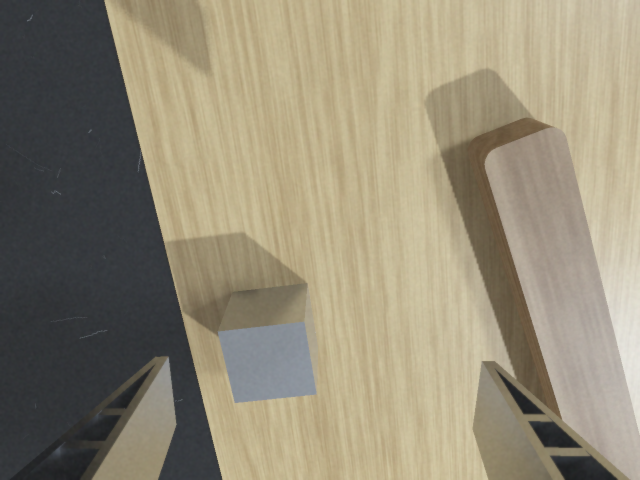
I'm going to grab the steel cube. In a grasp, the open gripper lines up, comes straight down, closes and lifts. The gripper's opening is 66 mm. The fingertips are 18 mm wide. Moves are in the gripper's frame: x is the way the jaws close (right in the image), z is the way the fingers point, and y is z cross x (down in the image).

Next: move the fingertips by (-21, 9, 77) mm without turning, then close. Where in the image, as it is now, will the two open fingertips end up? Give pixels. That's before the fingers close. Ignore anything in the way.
(176, 278) and (359, 280)

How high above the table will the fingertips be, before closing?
16 mm

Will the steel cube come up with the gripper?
No.
